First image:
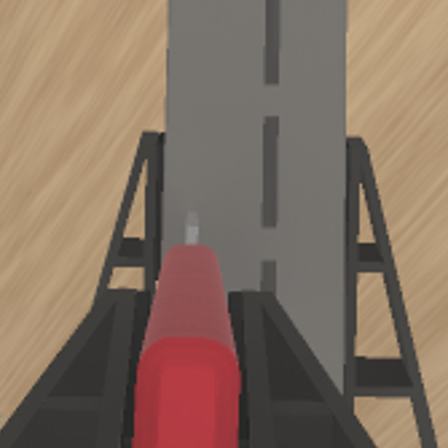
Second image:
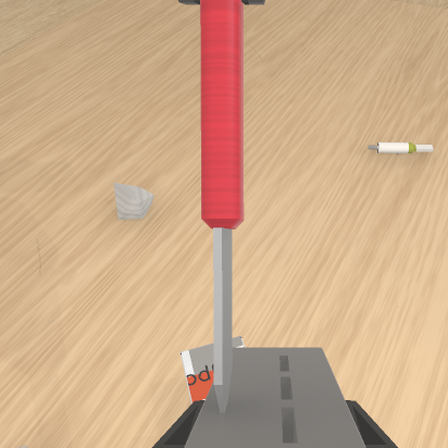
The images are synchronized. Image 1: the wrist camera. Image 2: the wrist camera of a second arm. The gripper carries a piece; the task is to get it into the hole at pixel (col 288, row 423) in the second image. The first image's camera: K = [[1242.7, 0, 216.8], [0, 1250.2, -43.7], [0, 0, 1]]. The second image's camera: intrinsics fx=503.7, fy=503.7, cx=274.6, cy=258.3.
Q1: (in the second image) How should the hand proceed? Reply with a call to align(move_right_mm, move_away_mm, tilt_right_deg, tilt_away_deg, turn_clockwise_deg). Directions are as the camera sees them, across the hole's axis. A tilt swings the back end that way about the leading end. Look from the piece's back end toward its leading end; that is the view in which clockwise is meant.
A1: align(13.9, -9.9, 0, 0, -1)
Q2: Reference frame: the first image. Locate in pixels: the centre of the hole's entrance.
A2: (267, 318)
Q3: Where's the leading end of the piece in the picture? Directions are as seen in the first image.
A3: (190, 263)
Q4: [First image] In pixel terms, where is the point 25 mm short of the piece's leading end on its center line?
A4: (189, 279)
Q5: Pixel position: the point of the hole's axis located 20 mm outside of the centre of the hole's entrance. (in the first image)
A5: (275, 336)
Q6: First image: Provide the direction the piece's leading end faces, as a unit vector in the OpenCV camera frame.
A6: [-0.02, 0.14, 0.99]
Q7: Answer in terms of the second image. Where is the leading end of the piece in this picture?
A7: (224, 407)
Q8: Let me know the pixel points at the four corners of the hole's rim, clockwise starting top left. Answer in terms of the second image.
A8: (281, 407), (293, 407), (297, 443), (282, 443)
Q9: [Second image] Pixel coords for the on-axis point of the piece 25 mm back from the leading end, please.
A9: (223, 297)
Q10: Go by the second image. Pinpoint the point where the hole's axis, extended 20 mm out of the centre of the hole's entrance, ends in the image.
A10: (288, 327)
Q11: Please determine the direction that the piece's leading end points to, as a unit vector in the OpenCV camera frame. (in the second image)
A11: [0.00, 1.00, 0.04]
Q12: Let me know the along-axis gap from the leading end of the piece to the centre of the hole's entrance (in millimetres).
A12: 0.2
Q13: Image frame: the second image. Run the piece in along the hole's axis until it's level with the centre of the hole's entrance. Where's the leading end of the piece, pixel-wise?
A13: (224, 408)
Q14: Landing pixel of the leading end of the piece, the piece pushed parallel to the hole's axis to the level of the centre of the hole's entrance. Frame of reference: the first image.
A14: (190, 263)
